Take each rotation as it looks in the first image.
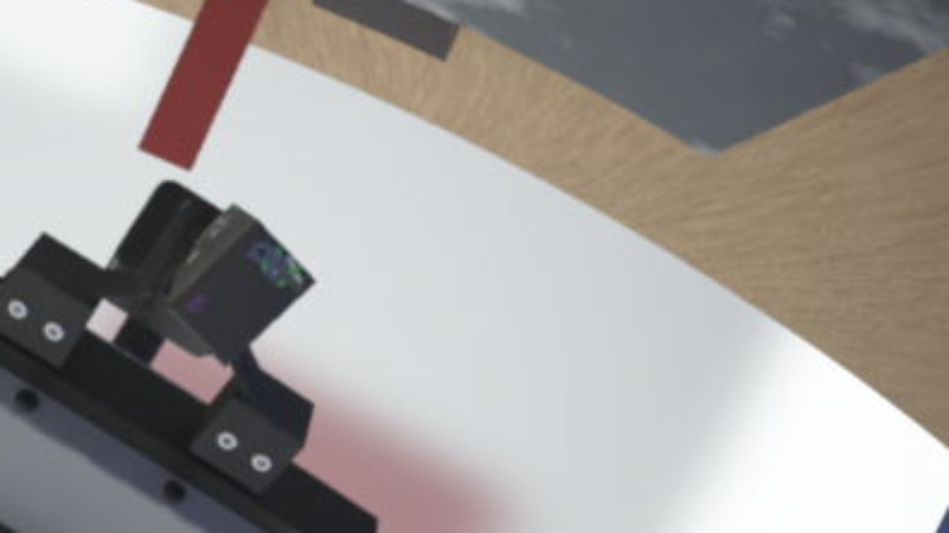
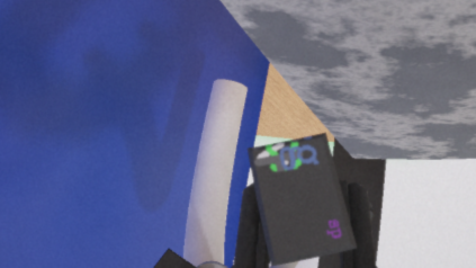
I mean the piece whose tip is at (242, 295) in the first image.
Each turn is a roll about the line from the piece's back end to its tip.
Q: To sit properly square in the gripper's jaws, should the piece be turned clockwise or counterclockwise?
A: Counterclockwise

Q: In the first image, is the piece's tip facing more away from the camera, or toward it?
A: Toward

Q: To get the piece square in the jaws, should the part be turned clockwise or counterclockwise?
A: Counterclockwise
